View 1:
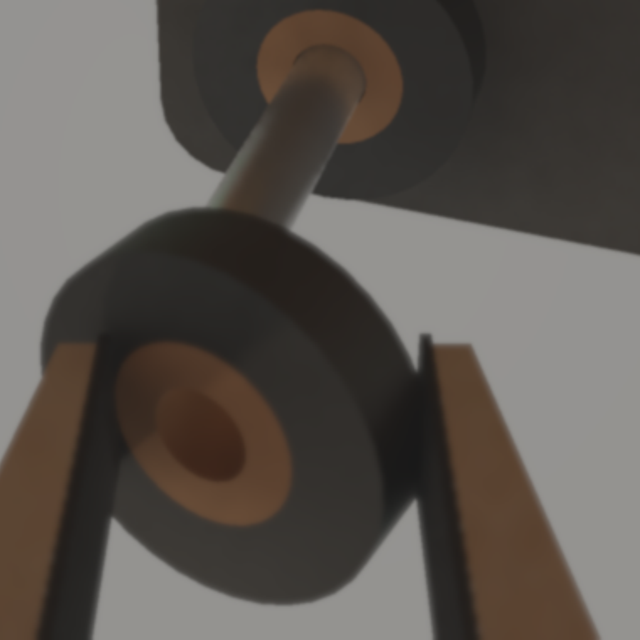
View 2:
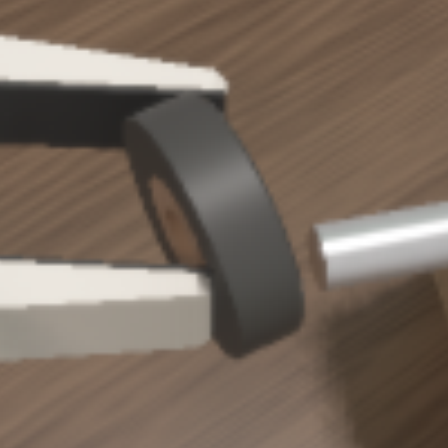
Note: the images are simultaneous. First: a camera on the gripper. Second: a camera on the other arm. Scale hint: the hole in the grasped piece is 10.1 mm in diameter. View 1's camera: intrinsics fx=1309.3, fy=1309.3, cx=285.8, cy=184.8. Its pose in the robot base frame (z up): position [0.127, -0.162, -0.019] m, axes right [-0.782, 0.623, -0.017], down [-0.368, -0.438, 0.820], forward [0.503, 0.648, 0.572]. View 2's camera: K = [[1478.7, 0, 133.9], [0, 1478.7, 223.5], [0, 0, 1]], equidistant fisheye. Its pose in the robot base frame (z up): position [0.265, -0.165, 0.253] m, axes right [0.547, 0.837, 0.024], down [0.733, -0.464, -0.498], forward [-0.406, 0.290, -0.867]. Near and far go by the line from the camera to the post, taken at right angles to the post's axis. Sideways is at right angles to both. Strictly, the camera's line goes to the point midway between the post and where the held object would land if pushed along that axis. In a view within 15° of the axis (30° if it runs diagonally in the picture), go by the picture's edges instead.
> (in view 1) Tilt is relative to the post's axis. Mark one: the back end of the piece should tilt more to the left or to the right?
right
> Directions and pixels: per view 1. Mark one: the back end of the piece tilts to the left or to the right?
left
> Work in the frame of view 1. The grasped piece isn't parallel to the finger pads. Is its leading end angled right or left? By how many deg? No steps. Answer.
right, 31°
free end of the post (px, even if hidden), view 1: (211, 283)
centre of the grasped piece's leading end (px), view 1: (258, 379)
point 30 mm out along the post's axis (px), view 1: (91, 492)
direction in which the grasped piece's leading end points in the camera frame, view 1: [0.52, -0.41, 0.76]
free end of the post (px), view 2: (317, 258)
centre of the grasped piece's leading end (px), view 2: (244, 210)
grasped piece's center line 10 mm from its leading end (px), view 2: (182, 239)
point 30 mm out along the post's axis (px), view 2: (113, 295)
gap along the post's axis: 9.2 mm
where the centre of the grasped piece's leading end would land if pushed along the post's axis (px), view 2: (304, 200)
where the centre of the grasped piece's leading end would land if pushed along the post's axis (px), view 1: (286, 321)
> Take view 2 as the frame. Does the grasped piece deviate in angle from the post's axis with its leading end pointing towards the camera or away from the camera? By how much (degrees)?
away, 2°
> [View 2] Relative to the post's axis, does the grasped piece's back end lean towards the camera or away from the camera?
towards
